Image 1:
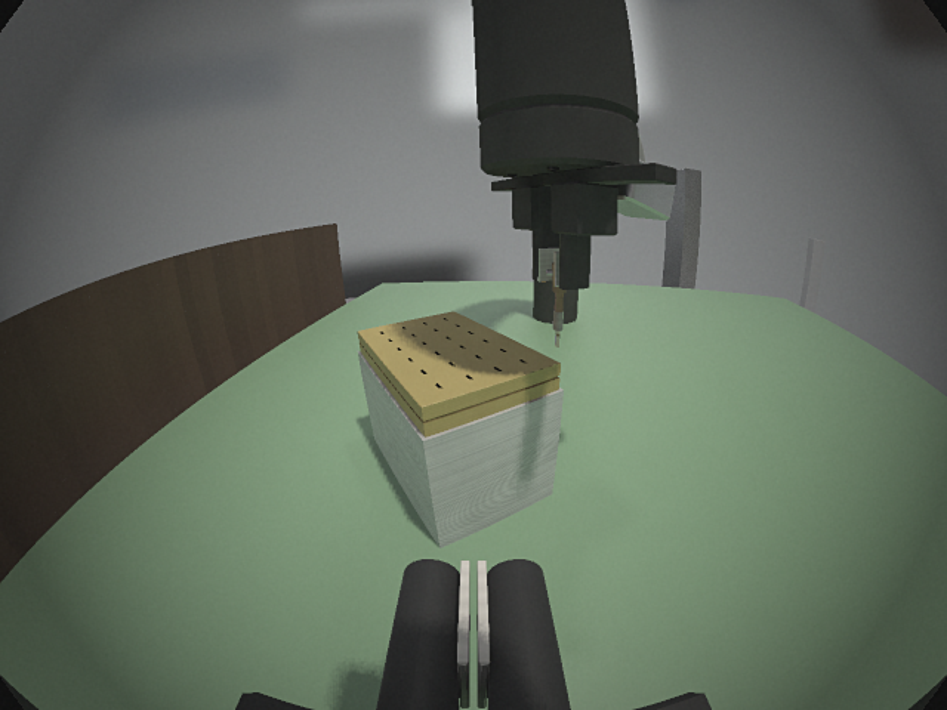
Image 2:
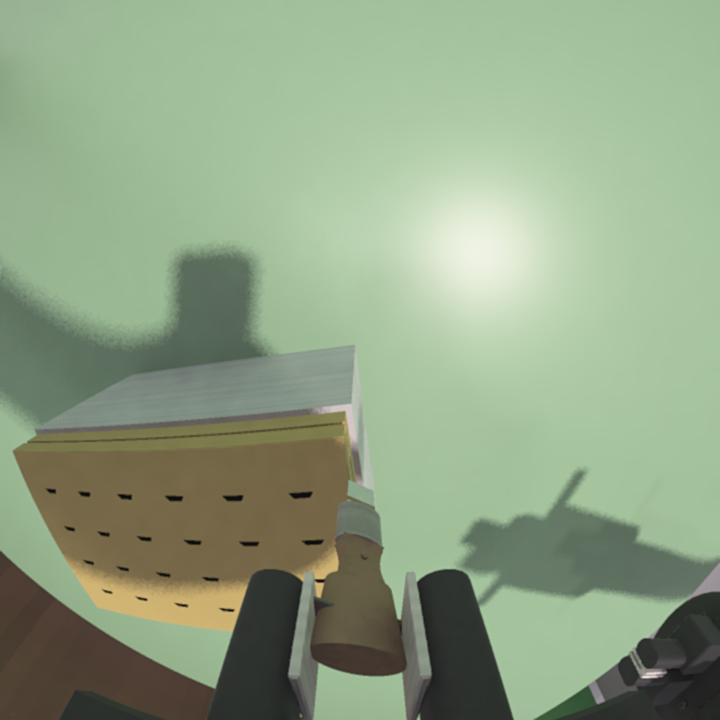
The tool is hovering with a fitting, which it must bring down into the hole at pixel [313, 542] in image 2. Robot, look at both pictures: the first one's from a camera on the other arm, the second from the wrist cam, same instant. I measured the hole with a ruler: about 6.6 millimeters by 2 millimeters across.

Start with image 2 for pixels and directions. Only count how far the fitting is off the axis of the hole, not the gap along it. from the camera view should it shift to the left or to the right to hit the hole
to the left
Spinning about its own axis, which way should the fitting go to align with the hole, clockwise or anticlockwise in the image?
It should go anticlockwise.
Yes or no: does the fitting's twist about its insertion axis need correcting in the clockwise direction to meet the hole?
No
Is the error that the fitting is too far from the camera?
No
